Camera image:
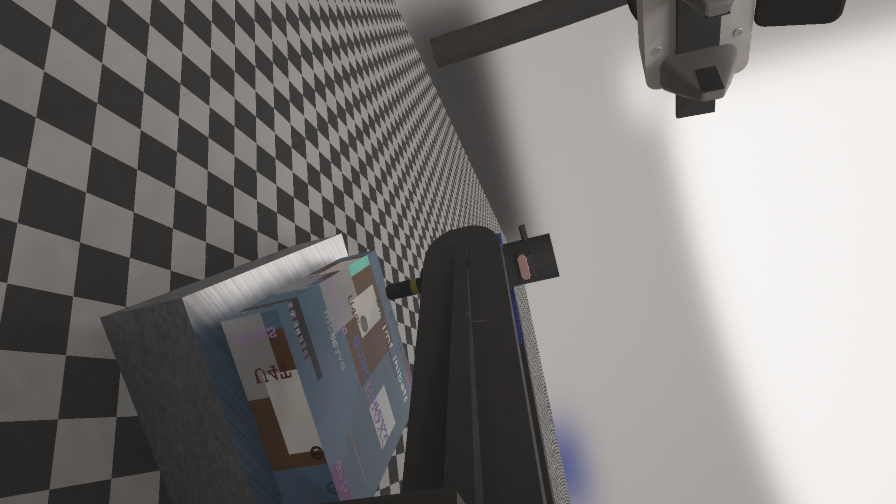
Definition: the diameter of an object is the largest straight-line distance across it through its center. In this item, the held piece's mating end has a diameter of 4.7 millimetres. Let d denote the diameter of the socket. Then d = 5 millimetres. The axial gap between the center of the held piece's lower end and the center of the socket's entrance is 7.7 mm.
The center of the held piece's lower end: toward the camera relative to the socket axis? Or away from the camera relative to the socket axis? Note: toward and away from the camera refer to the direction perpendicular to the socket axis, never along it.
Away
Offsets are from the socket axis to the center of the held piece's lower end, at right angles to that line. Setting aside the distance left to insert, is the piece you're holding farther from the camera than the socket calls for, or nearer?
Farther
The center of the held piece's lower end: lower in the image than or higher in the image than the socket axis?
Higher
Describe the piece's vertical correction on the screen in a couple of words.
Move it down
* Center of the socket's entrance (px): (364, 323)
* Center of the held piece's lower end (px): (388, 292)
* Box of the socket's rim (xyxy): [360, 315, 367, 332]
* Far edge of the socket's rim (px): (367, 322)
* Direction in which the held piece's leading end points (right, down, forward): [-0.95, 0.23, 0.21]
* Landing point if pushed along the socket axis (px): (364, 298)
